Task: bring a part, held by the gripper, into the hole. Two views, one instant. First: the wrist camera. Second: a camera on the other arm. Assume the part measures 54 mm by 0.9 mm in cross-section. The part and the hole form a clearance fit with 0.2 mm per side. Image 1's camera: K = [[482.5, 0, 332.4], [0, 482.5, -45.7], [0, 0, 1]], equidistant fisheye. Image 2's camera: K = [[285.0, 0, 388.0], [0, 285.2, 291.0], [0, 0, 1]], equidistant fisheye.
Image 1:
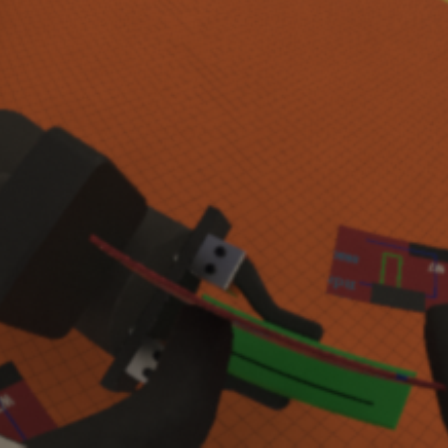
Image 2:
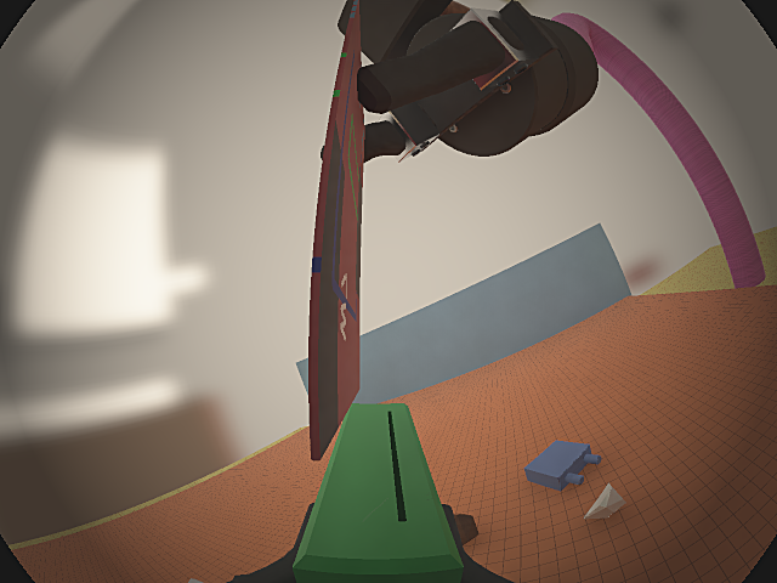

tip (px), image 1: (260, 336)
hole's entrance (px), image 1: (289, 376)
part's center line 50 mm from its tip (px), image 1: (263, 334)
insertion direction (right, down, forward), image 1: [-0.03, 0.75, 0.66]
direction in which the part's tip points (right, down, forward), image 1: [-0.15, 0.71, 0.69]
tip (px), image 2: (347, 408)
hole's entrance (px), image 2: (393, 447)
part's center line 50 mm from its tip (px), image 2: (353, 167)
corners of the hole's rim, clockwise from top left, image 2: (387, 412), (391, 411), (406, 516), (398, 517)
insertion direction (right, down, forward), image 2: [0.00, 1.00, -0.09]
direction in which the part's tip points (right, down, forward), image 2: [0.01, 0.98, -0.21]
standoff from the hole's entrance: 13.9 mm
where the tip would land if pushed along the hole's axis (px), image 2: (350, 472)
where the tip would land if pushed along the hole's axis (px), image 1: (265, 338)

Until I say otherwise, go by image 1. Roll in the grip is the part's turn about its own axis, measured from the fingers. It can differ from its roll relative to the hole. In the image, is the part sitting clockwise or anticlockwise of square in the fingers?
clockwise

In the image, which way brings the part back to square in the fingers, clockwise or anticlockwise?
anticlockwise

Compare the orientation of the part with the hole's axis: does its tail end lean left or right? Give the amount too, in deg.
right, 6.9°

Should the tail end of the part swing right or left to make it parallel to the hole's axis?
left

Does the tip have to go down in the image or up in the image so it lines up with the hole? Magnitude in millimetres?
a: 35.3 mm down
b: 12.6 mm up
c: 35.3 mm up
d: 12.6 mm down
d

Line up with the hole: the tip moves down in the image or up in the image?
down

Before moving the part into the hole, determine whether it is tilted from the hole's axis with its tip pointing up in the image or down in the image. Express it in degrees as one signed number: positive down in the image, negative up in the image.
-2.5
